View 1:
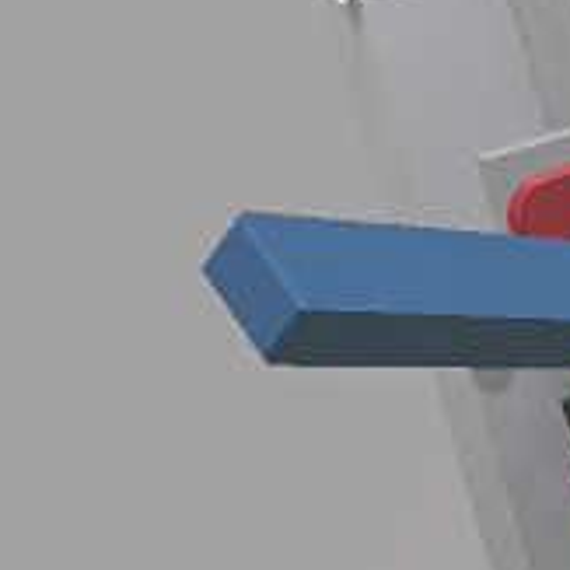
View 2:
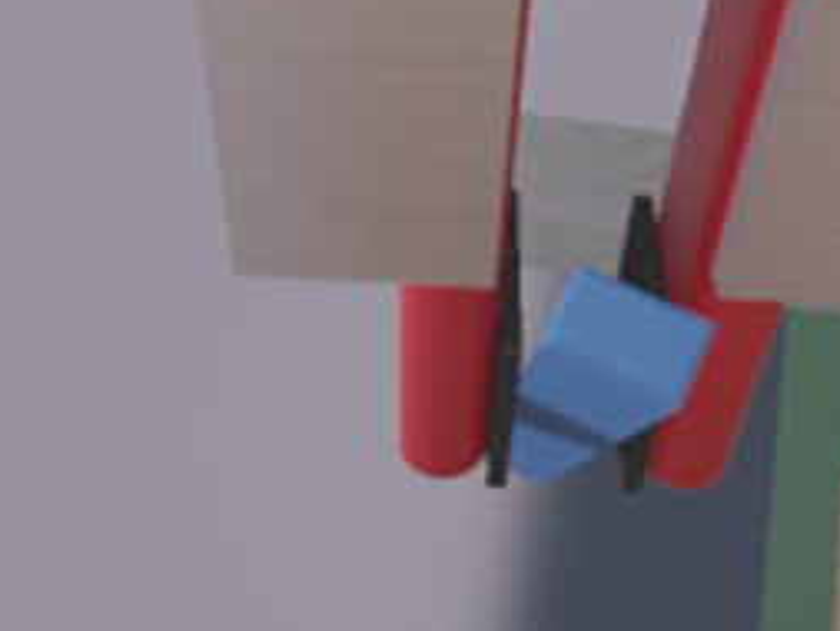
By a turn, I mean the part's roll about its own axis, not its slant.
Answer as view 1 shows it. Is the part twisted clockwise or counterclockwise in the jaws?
counterclockwise

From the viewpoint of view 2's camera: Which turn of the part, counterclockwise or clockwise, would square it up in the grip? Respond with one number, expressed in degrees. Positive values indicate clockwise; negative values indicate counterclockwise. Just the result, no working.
-22.0
